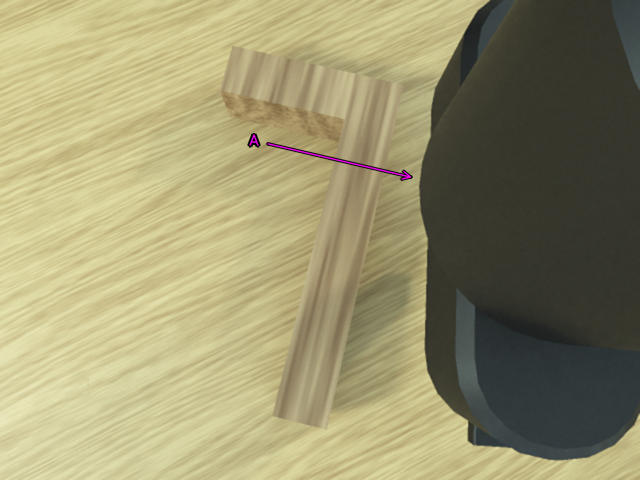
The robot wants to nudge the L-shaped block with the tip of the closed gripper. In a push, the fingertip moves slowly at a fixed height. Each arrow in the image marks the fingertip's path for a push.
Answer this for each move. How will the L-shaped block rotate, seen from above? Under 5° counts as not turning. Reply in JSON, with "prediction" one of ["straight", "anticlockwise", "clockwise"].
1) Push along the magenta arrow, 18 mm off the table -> {"prediction": "clockwise"}
